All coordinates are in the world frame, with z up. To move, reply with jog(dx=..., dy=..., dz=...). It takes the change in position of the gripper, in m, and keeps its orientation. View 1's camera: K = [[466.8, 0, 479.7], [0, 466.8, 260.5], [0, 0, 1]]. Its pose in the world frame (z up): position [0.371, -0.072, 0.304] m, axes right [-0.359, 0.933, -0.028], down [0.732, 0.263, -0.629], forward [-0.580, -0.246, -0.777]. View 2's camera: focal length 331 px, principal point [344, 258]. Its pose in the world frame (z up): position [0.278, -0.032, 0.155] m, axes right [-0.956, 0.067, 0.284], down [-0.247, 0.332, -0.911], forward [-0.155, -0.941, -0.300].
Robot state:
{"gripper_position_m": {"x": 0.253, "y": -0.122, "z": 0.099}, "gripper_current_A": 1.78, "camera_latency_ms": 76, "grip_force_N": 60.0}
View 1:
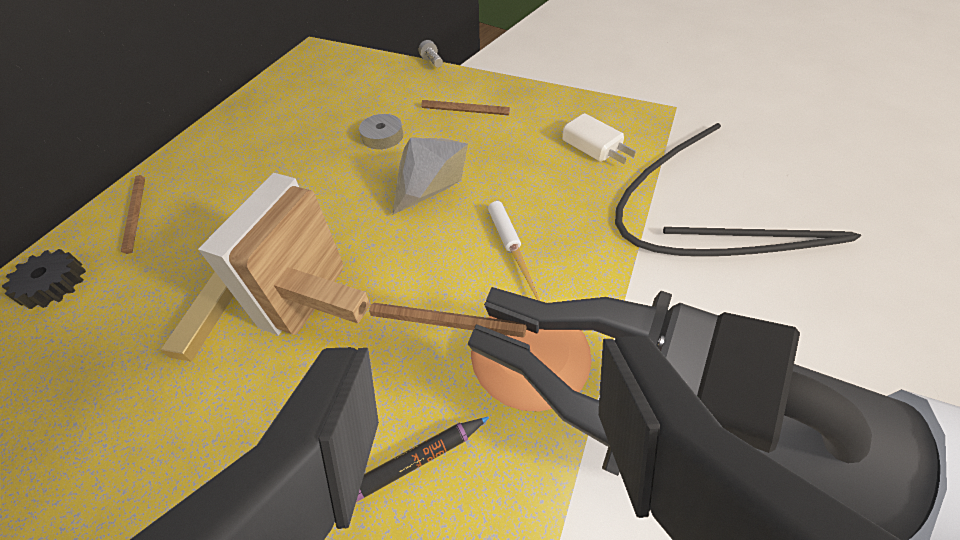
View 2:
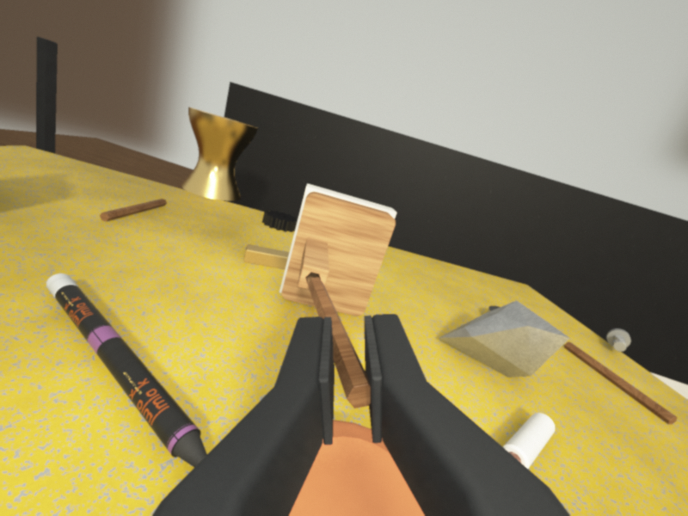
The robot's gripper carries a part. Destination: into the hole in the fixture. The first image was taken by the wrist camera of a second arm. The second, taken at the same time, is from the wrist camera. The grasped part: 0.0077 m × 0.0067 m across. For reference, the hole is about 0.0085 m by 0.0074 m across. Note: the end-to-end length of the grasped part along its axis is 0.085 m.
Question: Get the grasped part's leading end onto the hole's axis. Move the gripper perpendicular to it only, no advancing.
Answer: jog(dx=0.001, dy=0.000, dz=0.000)
